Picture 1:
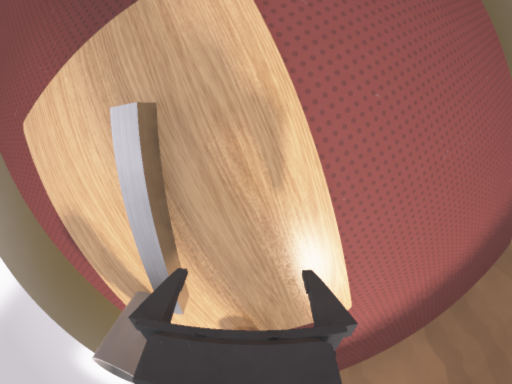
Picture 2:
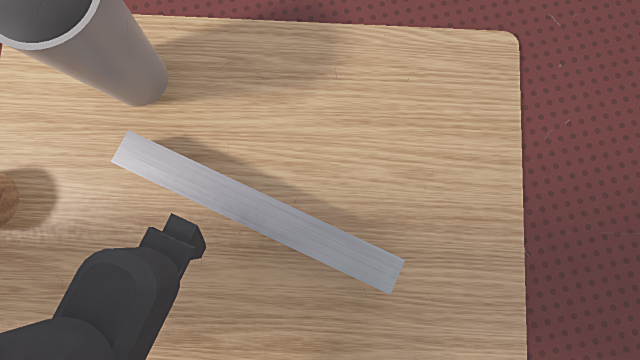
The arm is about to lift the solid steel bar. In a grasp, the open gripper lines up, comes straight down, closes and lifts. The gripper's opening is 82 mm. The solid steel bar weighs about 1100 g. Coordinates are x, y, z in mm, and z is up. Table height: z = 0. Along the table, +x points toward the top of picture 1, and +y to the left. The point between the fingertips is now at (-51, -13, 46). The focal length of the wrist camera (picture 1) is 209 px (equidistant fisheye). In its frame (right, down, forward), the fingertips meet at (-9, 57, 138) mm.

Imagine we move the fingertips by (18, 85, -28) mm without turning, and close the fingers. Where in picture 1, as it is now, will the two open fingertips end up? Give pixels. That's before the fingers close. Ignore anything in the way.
(109, 224) and (189, 228)

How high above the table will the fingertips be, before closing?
18 mm

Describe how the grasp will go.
It's held firmly, and lifts cleanly.

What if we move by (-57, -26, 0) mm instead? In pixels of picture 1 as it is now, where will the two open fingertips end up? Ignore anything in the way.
(229, 317) and (321, 314)

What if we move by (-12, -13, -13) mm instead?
(210, 271) and (312, 270)

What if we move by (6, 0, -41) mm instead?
(199, 233) and (294, 233)

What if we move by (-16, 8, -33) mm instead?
(192, 258) and (284, 259)

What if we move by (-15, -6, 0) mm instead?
(198, 285) and (306, 285)
